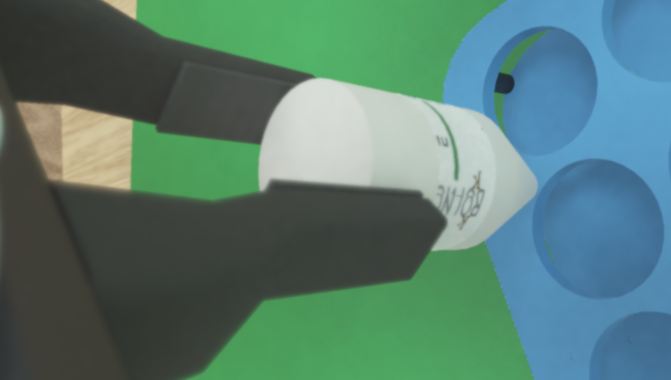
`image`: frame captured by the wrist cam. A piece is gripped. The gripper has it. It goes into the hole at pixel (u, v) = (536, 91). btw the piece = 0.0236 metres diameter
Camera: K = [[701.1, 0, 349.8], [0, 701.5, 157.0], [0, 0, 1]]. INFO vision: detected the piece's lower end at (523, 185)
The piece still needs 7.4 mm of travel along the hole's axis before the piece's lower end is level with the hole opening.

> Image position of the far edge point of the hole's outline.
(483, 87)
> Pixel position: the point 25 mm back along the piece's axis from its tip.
(440, 177)
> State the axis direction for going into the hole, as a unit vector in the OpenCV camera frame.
[0.72, 0.04, 0.69]
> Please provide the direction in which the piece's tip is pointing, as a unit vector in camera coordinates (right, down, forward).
[0.72, 0.08, 0.69]
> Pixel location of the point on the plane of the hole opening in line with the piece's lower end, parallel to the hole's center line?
(544, 186)
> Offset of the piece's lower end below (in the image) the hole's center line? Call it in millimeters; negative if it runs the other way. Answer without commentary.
18
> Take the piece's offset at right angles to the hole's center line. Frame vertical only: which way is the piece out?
Toward the bottom
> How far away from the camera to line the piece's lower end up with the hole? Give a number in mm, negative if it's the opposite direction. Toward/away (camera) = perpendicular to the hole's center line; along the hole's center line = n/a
5
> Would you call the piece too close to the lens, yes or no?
Yes
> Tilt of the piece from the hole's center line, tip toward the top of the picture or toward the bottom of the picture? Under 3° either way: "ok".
ok
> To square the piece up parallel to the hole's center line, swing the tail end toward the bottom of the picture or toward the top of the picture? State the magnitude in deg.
2° down
